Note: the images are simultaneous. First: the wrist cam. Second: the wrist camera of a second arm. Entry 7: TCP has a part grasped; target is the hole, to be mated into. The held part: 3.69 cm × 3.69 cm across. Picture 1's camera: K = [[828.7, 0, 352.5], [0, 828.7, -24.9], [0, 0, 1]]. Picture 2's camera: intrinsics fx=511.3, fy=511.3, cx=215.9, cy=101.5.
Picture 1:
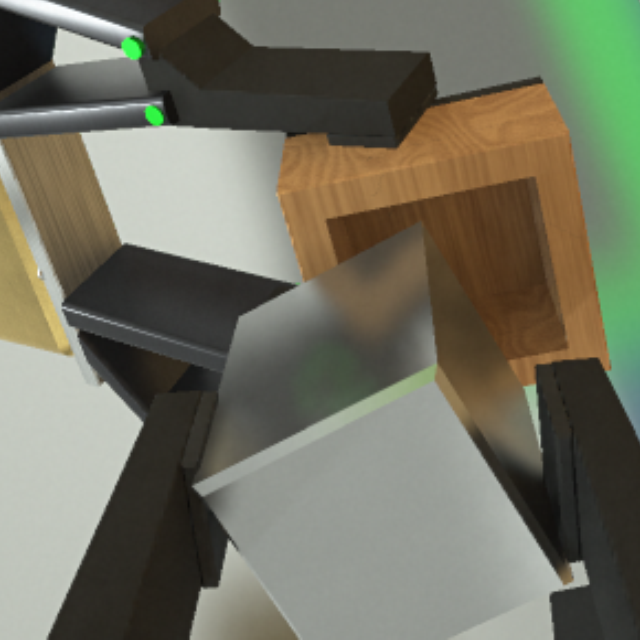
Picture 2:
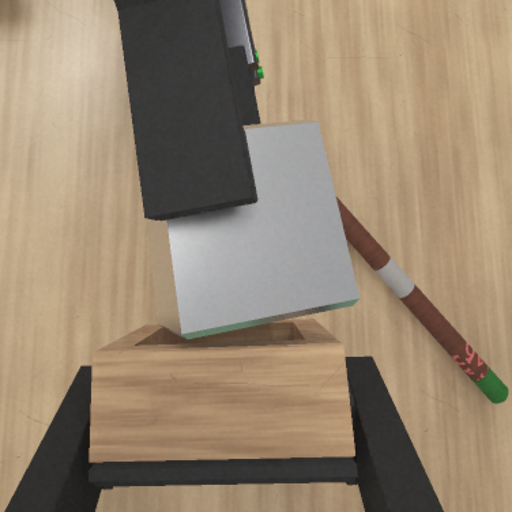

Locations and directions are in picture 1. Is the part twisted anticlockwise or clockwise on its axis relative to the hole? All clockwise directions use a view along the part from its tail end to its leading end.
Anticlockwise
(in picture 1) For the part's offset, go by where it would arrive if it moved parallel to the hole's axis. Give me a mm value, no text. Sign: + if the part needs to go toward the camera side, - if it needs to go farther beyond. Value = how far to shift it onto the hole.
8.6
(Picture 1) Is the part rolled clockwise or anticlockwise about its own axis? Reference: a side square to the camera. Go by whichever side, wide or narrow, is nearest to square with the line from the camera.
Anticlockwise
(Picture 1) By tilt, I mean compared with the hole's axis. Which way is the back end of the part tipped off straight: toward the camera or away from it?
The back end is tipped toward the camera.
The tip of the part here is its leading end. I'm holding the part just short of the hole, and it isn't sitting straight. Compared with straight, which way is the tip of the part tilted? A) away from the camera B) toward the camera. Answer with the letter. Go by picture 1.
A
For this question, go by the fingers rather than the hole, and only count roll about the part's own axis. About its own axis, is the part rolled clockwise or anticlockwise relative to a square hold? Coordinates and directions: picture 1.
Anticlockwise
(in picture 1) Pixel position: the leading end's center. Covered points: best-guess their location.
(382, 348)
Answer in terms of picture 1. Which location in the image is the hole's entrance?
(450, 285)
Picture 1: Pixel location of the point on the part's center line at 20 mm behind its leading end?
(382, 430)
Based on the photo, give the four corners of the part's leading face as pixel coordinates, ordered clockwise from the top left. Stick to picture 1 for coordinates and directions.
(249, 315), (418, 226), (514, 382), (347, 464)
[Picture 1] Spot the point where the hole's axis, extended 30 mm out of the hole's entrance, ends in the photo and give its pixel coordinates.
(473, 421)
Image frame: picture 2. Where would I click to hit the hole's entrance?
(223, 332)
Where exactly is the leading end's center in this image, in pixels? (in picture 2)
(249, 318)
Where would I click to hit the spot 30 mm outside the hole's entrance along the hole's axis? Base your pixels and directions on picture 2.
(218, 210)
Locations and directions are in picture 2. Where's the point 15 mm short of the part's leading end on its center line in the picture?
(237, 249)
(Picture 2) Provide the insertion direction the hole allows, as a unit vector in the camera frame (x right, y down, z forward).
[0.04, 0.95, -0.31]
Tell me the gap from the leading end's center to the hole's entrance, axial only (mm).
4.3
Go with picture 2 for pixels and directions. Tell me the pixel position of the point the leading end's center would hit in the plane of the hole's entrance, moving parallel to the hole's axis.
(250, 338)
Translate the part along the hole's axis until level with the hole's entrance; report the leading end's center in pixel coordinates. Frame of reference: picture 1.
(381, 331)
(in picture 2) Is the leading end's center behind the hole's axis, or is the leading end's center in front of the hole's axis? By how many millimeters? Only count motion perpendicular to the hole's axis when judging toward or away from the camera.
14.6 mm in front
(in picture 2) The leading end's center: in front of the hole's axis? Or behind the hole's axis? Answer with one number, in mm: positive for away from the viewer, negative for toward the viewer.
-14.6
